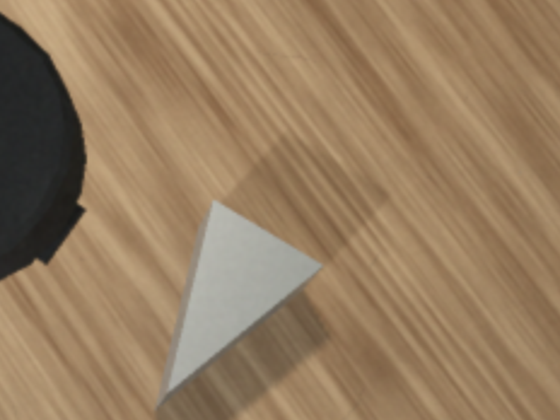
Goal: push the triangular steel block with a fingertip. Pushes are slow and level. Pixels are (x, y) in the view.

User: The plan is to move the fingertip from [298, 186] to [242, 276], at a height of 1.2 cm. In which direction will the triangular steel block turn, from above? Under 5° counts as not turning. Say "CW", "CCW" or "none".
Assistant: none
